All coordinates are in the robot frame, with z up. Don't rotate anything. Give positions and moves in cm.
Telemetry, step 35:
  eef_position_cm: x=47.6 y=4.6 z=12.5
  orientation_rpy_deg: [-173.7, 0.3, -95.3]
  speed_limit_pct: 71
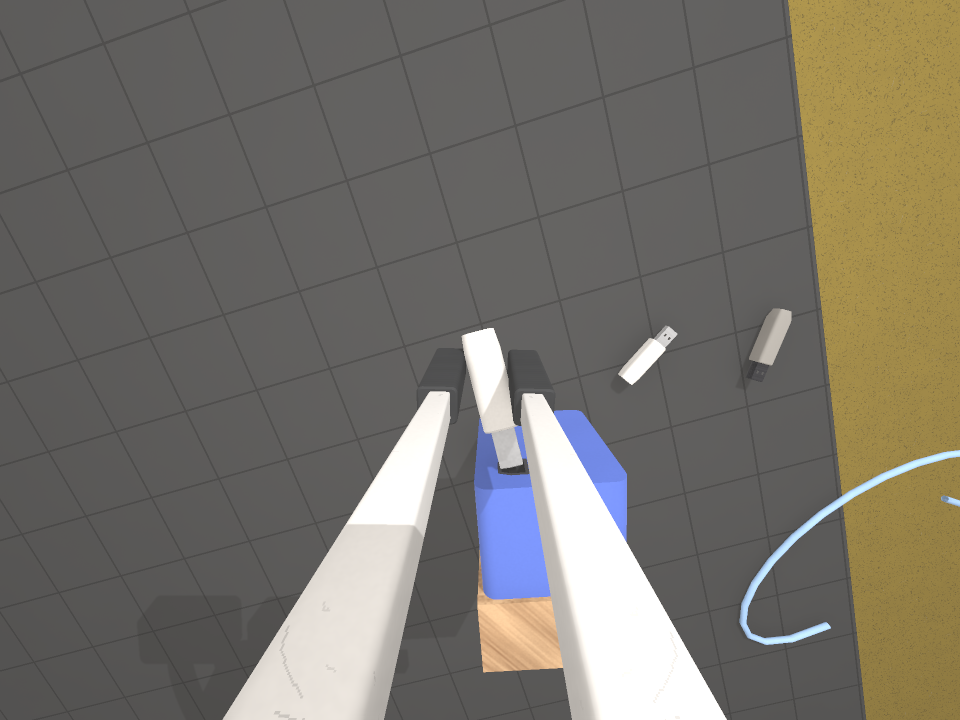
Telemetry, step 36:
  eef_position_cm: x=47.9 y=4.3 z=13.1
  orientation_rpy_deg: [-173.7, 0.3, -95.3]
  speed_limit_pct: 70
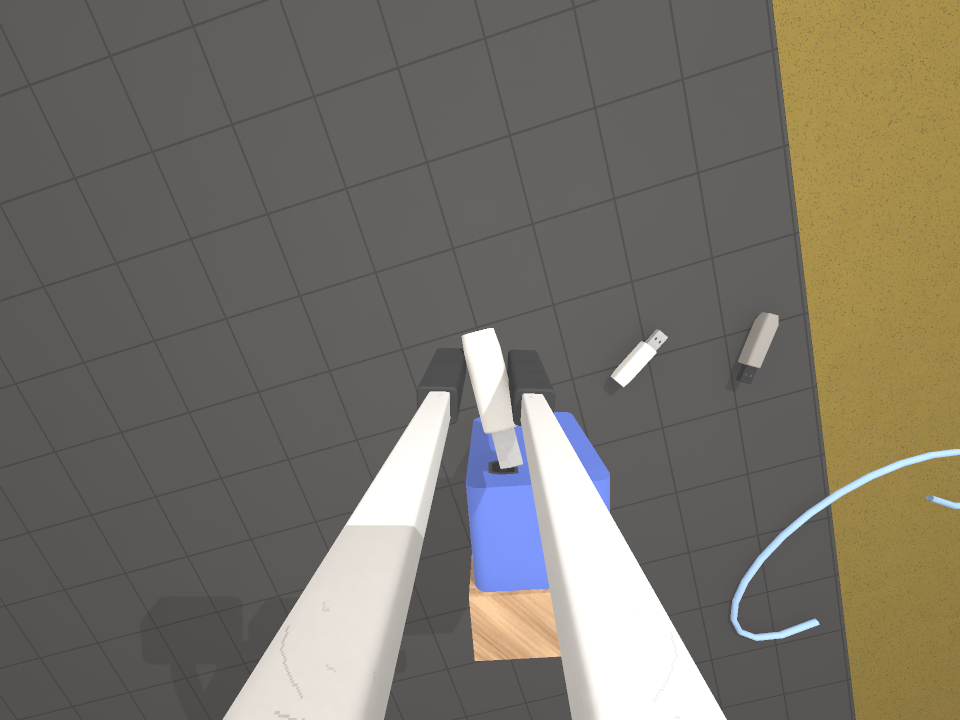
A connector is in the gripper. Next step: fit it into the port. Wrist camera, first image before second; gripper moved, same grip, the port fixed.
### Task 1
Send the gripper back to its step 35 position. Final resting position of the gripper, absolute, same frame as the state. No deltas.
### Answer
x=47.6 y=4.6 z=12.5
